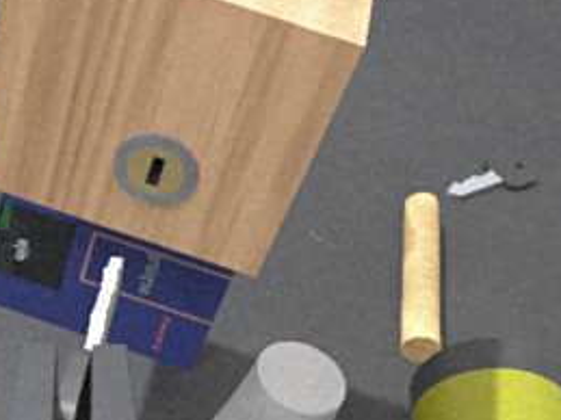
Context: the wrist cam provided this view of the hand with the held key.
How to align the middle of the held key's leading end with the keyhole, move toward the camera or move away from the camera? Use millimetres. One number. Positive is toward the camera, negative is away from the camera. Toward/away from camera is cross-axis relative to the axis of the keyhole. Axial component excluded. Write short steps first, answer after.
Tip at x=116, y=262, keyhole at x=155, y=171
Gap along the axis ≈ 39.1 mm
Pushed straight in, it lands at x=157, y=148
Its miss has a component of 22.5 px toward the camera
Scale that way ≈ 3.57 px/mm
Offset = 22.5 / 3.57 = 6.3 mm
Final answer: -6.3
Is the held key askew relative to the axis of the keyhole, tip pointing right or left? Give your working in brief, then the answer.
Tip at x=116, y=262
30 mm back along its center line: x=87, y=371
If it were straight, that would be at x=77, y=370
The difference has a component of 9.1 px right
At about 5.58 px/mm, that's 9.1 / 5.58 = 1.6 mm
Its back end leans asin(1.6 / 30) = 3° that way, so its tip points left
Final answer: left
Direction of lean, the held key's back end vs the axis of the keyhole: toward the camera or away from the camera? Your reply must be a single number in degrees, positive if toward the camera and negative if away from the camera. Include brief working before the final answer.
Tip at x=116, y=262
30 mm back along its center line: x=87, y=371
If it were straight, that would be at x=77, y=370
The difference has a component of 1.9 px toward the camera
At about 3.62 px/mm, that's 1.9 / 3.62 = 0.5 mm
Its back end leans asin(0.5 / 30) = 1° that way, so its tip points away from the camera
Final answer: +1
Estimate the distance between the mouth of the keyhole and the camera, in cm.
24.5 cm
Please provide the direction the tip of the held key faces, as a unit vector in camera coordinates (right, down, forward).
[0.20, -0.70, 0.69]
